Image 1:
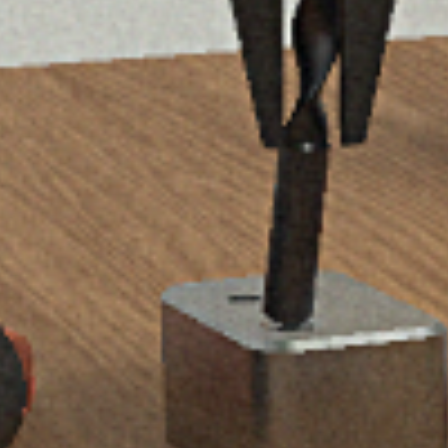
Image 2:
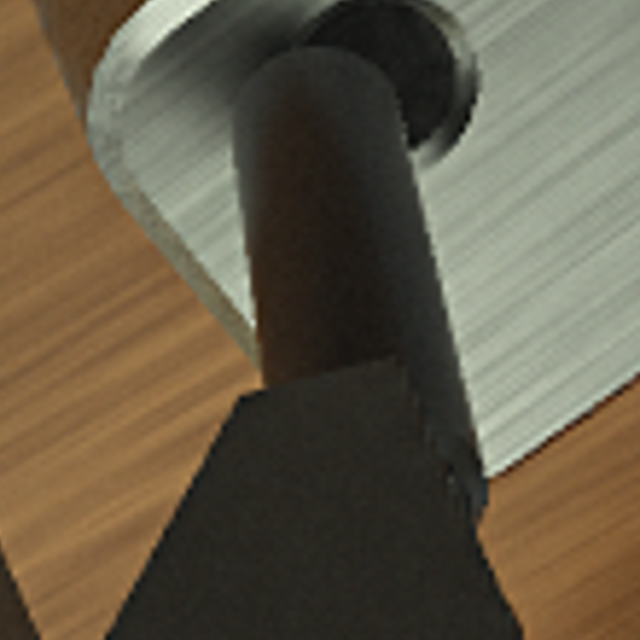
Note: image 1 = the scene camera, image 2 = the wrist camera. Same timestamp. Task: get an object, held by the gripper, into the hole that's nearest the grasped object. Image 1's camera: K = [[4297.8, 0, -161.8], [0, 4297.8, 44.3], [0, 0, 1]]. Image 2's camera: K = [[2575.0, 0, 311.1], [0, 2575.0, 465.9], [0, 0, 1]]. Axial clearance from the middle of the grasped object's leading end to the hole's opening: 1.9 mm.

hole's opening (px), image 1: (291, 323)
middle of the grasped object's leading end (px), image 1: (286, 317)
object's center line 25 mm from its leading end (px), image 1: (301, 171)
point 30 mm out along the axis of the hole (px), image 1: (285, 140)
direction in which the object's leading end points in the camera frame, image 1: [-0.06, 0.95, 0.31]
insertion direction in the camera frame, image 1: [0.05, 0.99, 0.15]
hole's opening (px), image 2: (378, 90)
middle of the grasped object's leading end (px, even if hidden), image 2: (313, 114)
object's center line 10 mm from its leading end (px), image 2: (333, 226)
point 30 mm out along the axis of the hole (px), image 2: (564, 355)
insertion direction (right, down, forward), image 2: [-0.22, -0.47, 0.85]
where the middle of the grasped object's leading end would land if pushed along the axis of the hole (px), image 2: (304, 100)
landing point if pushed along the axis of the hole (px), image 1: (287, 328)
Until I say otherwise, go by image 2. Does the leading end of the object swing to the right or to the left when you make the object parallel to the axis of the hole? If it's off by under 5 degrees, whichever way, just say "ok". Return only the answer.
left
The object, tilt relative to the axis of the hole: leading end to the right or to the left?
right
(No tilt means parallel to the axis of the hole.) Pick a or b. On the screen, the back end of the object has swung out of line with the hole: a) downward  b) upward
a
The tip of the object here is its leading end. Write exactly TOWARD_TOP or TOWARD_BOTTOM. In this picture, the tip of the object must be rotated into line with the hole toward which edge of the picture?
TOWARD_BOTTOM
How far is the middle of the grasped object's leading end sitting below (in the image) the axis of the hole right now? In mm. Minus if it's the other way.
0.2
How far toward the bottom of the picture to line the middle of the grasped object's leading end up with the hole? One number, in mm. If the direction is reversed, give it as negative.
-0.2
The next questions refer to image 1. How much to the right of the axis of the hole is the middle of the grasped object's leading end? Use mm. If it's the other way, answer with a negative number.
-0.6
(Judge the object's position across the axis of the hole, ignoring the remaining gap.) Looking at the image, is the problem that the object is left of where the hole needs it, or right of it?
It's left of it.
